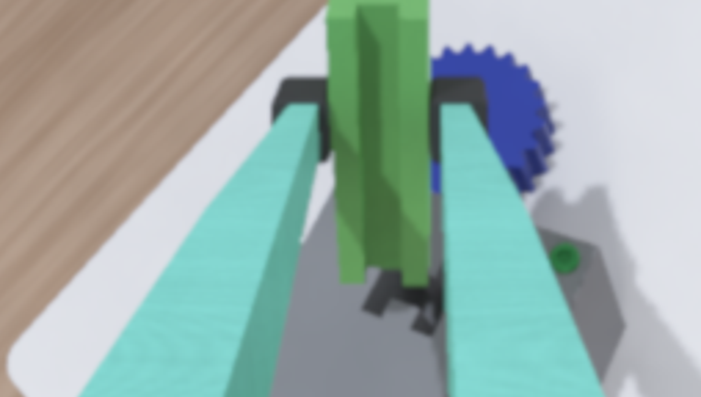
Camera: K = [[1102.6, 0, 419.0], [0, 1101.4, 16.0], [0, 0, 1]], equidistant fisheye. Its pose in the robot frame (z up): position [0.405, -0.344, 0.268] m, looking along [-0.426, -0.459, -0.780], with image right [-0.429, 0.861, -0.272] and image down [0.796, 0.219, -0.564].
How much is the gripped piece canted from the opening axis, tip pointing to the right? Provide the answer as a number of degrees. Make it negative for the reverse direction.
-14
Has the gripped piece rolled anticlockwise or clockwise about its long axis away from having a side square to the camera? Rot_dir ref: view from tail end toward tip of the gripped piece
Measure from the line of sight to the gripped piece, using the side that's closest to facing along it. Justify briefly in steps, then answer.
Across its tip, its midline runs from (343, 255) to (428, 257)
Square to the camera, that would run from (343, 257) to (428, 255)
So it's rolled about 4° clockwise
So: Clockwise
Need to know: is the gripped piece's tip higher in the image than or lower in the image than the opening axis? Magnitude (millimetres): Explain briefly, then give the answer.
Tip at (386, 256), opening at (413, 287)
Gap along the axis ≈ 16.7 mm
Pushed straight in, it lands at (409, 285)
Its miss has a component of 2.6 px toward the top of the picture
Scale that way ≈ 4.26 px/mm
Offset = 2.6 / 4.26 = 0.6 mm
So: Higher, 0.6 mm
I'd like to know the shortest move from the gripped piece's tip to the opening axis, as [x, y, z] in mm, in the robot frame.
[0.1, 1.1, 0.0]
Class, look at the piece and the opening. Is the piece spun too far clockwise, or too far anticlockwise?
anticlockwise
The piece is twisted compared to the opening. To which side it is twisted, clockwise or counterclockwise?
Counterclockwise
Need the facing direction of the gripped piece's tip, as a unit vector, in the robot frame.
[0.50, -0.02, -0.87]
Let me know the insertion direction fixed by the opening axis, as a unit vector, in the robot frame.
[0.00, 0.00, -1.00]
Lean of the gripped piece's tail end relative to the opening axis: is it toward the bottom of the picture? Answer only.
No
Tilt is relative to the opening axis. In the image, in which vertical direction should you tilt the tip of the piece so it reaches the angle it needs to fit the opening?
Up
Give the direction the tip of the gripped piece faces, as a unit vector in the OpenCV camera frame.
[0.00, 0.88, 0.47]
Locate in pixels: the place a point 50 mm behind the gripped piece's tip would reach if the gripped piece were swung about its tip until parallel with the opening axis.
(296, 140)
